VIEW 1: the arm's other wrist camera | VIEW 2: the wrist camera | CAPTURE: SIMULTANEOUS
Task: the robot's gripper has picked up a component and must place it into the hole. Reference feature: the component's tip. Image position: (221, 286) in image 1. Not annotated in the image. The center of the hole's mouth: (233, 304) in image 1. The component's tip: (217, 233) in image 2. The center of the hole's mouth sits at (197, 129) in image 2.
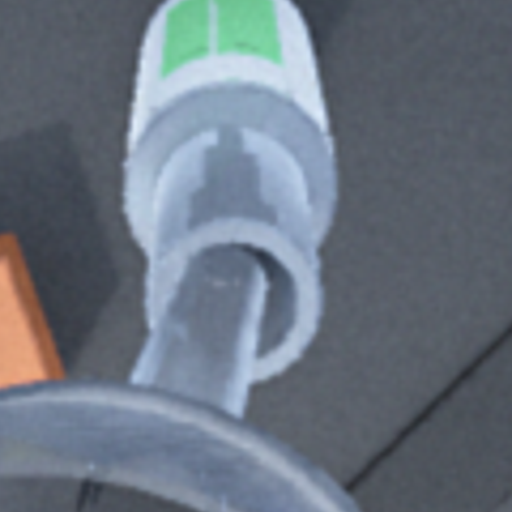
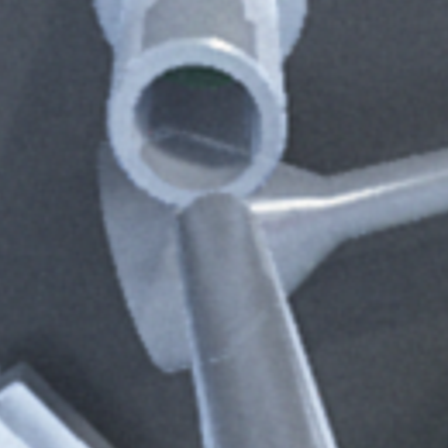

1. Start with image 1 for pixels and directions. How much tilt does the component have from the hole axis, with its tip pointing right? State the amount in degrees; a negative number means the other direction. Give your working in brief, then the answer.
Tip at (221, 286)
30 mm back along its center line: (177, 425)
If it were straight, that would be at (223, 427)
The difference has a component of 46.0 px left
At about 14.27 px/mm, that's 46.0 / 14.27 = 3.2 mm
Its back end leans asin(3.2 / 30) = 6° that way, so its tip points right
Final answer: 6
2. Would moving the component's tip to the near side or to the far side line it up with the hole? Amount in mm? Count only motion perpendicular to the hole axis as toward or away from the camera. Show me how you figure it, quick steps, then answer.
Image 1: tip at (221, 286), hole at (233, 304)
Image 2: tip at (217, 233), hole at (197, 129)
Let g be the gap along the axis, d the offset away from image 1's camera, and s the offset to the right in image 1
s ≈ -1.0 mm
In image 1 it looks -1.5 mm out along the axis: 0.34 g + 0.94 d + 0.01 s = -1.5
In image 2 it looks 8.4 mm out along the axis: 0.39 g - 0.91 d + 0.17 s = 8.4
Solving: g = 9.9 mm, d = -5.2 mm
Final answer: far side, 5.2 mm
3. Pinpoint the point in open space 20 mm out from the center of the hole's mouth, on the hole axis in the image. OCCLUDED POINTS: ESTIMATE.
(236, 387)
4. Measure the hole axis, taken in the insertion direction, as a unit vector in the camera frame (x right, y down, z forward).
[0.09, -0.42, 0.90]
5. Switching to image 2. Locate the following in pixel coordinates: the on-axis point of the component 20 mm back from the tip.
(245, 349)
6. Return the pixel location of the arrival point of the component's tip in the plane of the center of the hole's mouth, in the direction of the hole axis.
(217, 183)
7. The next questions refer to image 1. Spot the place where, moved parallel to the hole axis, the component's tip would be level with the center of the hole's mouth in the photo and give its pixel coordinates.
(220, 249)
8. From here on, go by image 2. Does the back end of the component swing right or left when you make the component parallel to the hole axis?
left
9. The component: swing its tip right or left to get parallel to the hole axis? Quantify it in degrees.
right, 6 degrees
